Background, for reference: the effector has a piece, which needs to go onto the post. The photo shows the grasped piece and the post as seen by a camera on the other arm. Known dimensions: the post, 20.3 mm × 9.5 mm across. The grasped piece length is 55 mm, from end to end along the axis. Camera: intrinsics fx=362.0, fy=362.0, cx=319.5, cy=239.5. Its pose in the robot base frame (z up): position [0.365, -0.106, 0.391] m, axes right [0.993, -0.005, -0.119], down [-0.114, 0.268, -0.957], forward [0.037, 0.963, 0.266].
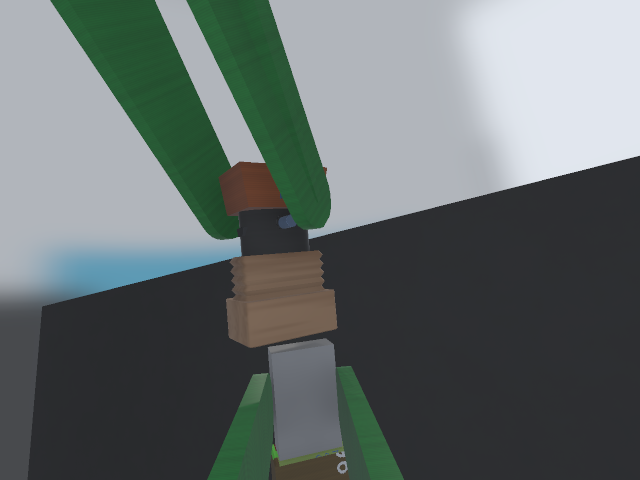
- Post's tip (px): (300, 345)
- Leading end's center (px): (283, 333)
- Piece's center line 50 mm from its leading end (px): (271, 187)
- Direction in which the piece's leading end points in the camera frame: [0.08, 1.00, -0.04]
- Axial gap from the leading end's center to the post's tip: 3.8 mm
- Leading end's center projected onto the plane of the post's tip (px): (284, 344)
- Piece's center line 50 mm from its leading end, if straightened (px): (271, 187)
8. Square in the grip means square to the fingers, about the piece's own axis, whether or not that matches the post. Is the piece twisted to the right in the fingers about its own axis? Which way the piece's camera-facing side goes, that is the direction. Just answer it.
No
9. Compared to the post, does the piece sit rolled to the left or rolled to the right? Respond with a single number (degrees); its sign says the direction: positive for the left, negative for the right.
-17.2
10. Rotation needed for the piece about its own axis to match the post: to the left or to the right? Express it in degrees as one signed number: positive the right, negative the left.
-17.2
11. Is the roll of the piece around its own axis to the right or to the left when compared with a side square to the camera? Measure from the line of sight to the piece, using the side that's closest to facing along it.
Right
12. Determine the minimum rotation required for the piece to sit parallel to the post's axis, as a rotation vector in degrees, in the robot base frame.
[0, 0, 0]
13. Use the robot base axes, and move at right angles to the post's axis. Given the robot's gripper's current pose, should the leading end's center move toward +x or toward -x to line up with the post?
+x
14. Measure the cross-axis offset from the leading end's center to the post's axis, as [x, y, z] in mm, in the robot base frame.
[5.5, -3.2, -0.9]
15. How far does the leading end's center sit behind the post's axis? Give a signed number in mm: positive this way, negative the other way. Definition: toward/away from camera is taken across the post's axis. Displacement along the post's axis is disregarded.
3.7
